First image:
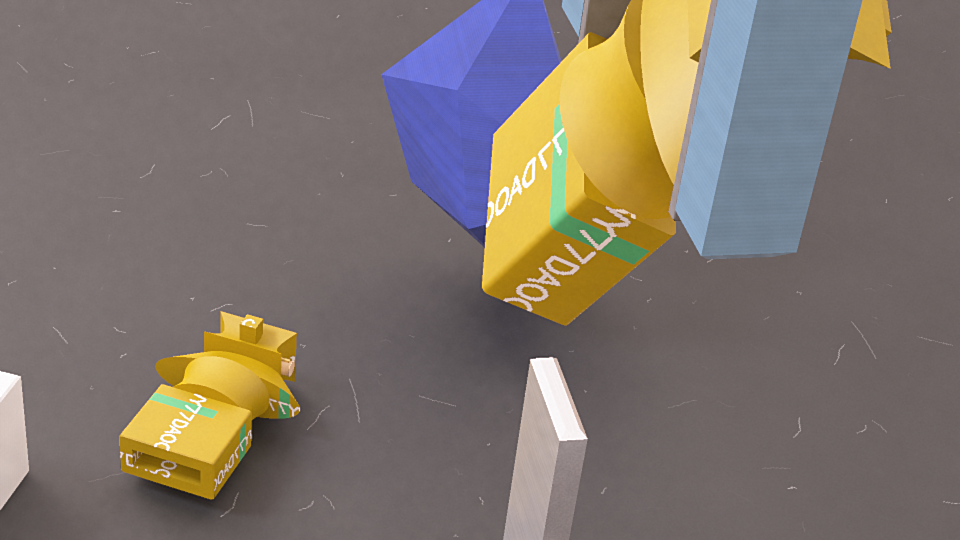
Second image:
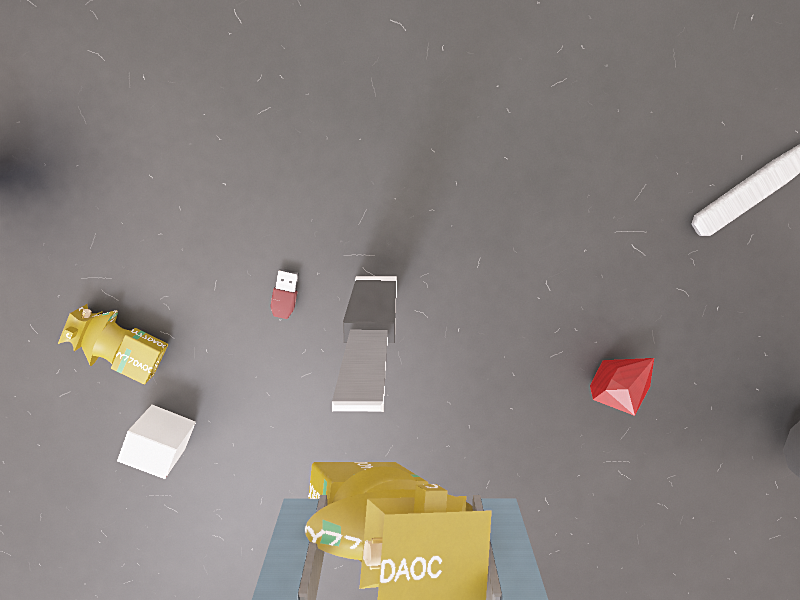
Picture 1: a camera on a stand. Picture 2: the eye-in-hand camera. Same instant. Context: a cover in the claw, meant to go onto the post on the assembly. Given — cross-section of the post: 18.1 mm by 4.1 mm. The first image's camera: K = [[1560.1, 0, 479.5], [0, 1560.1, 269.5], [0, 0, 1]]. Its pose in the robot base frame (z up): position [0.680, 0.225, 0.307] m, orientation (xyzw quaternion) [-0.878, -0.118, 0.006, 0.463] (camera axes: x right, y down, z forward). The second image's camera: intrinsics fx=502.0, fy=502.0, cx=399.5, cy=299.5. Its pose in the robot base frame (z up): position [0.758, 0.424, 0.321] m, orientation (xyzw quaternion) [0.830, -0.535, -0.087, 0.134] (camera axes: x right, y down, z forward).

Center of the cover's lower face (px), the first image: [529, 227]
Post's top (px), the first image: [559, 392]
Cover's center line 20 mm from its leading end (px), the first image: [617, 143]
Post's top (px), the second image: [357, 408]
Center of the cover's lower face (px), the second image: [354, 484]
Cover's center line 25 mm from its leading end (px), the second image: [382, 509]
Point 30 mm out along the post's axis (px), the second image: [349, 460]
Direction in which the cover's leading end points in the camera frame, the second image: [-0.37, 0.07, 0.92]
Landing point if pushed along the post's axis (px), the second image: [361, 428]
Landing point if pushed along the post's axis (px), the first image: [504, 401]
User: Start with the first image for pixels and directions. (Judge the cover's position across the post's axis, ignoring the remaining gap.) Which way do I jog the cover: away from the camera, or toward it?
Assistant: away
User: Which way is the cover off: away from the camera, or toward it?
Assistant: toward
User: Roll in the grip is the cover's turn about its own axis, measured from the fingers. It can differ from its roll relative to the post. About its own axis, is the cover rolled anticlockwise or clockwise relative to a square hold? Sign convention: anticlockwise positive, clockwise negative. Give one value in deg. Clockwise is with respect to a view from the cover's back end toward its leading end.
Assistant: -5
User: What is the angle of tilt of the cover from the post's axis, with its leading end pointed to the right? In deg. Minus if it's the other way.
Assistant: -28
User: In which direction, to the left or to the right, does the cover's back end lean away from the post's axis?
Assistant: Right
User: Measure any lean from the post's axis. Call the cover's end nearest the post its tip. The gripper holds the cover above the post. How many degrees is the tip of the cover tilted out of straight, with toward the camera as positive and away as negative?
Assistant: -15°
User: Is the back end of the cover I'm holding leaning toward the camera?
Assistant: Yes.
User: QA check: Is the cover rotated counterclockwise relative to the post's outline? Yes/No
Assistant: No
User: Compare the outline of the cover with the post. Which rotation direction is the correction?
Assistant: Counterclockwise
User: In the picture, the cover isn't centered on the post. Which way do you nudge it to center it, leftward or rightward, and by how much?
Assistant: Rightward, 8 mm
